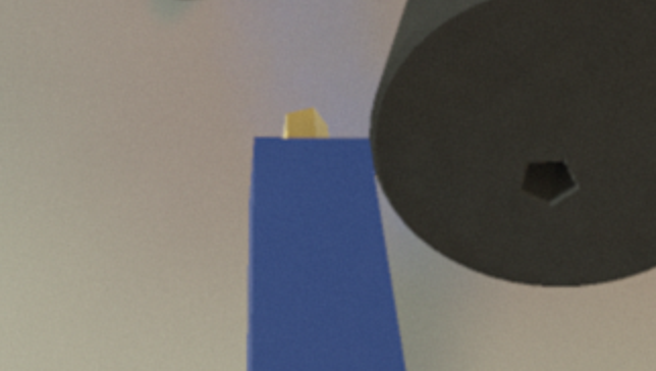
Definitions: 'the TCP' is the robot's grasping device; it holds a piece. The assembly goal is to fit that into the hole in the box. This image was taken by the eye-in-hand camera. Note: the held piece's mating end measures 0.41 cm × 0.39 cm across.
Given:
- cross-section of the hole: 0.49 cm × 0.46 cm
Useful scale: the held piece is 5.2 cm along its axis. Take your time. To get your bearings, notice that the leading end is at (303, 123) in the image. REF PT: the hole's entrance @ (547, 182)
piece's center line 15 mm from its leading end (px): (312, 253)
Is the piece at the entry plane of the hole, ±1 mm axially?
yes
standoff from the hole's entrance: 0.8 mm
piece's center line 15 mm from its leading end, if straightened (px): (261, 235)
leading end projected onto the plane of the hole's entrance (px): (305, 118)
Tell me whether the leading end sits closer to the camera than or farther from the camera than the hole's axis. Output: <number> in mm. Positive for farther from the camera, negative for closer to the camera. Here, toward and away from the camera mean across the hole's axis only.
-0.6
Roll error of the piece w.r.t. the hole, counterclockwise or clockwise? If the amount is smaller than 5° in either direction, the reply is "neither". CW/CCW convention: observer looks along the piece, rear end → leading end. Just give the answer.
neither
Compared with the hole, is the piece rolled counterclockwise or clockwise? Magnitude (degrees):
2° clockwise
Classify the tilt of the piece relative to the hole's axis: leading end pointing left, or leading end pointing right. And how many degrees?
17° left
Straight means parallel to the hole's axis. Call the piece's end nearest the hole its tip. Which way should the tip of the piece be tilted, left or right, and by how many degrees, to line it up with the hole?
Right, 17 degrees
